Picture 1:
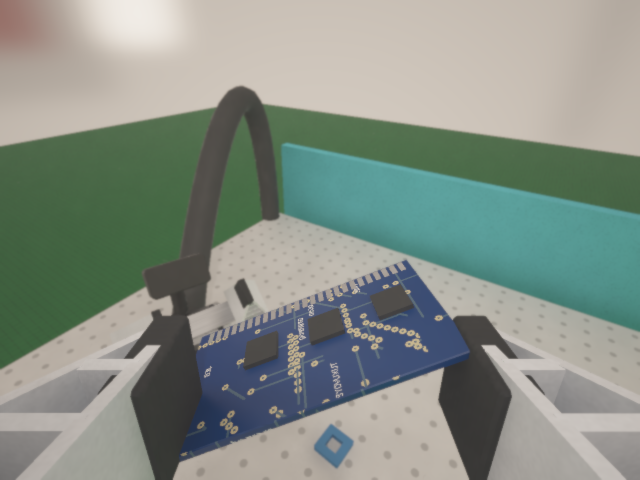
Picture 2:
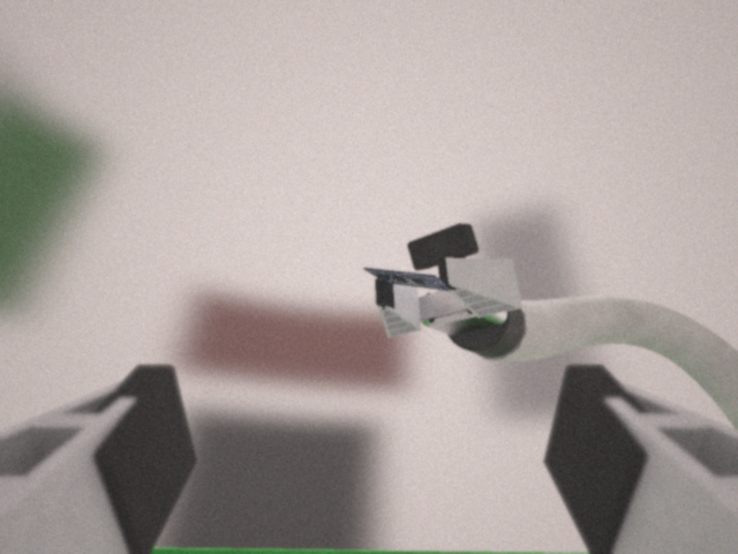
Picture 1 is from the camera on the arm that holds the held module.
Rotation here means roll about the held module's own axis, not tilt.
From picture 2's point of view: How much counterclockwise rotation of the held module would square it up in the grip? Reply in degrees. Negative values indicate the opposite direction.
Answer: 21
